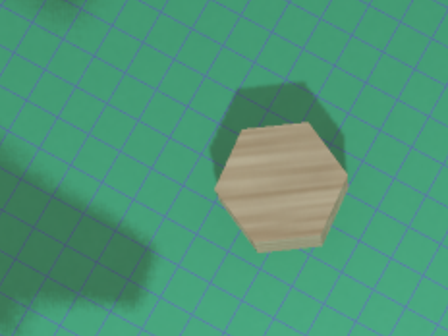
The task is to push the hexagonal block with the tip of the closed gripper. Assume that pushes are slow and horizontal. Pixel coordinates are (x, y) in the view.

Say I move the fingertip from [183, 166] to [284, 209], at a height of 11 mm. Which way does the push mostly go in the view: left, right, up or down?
right

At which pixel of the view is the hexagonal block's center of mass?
[282, 188]

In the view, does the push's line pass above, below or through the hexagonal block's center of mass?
Below it

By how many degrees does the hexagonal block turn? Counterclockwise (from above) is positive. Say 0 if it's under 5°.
29
